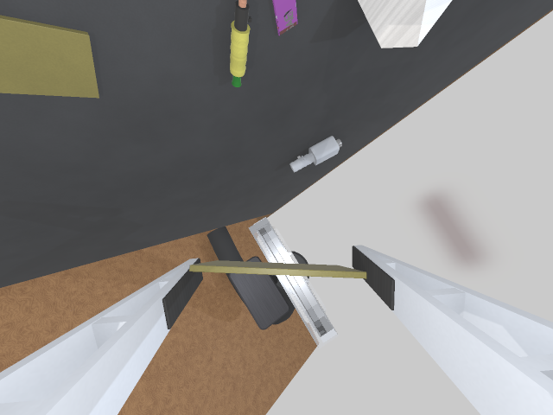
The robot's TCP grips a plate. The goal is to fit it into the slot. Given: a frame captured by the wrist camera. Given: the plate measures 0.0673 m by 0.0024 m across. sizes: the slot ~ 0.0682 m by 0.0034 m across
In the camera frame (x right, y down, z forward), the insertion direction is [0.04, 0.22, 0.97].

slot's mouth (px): [290, 278]
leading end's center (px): [277, 265]
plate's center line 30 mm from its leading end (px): [277, 269]
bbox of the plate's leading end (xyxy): [217, 260, 337, 269]
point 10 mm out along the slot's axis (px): [291, 279]
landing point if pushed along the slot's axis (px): [278, 265]

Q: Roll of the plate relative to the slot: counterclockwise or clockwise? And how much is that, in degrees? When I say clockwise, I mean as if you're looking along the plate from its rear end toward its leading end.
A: counterclockwise, 56°

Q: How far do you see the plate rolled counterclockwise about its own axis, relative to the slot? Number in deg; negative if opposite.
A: +56

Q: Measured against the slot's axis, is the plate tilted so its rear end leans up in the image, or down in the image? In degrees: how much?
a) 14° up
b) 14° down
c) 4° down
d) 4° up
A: c

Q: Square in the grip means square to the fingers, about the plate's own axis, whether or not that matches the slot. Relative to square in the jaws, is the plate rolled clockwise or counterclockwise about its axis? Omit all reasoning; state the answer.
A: clockwise

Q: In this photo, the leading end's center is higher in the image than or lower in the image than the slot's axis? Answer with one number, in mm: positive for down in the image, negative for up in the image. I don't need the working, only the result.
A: -7.6

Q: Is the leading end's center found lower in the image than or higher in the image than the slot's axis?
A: higher
